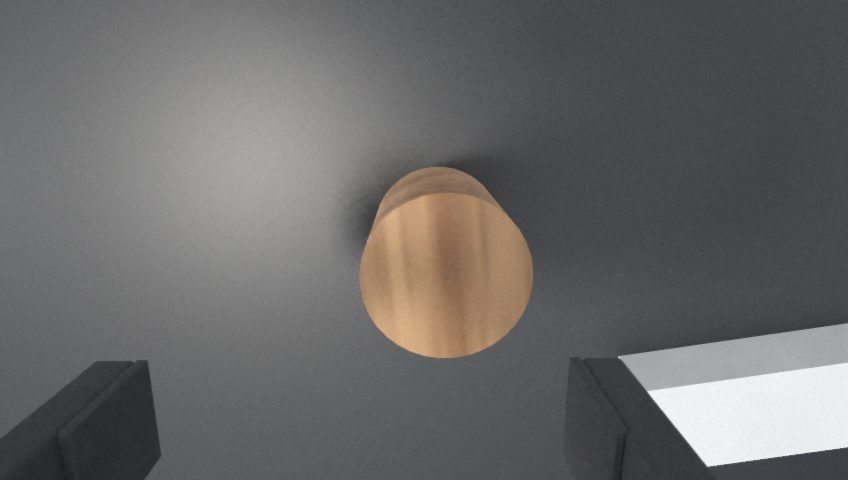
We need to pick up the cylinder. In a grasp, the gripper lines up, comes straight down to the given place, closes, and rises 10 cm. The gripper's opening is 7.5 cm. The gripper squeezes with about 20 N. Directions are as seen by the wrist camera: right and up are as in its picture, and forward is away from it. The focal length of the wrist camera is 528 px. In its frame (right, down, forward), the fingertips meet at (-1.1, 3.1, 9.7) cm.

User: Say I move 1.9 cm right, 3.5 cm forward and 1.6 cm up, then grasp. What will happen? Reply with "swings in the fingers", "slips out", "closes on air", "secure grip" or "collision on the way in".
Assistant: closes on air

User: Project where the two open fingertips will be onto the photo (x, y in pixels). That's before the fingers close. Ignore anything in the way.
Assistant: (302, 297) and (601, 296)

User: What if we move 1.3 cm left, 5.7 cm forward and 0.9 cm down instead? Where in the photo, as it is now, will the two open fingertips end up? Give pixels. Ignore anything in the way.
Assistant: (210, 375) and (468, 374)

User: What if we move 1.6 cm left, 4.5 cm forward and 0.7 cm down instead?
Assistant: (180, 380) and (460, 378)
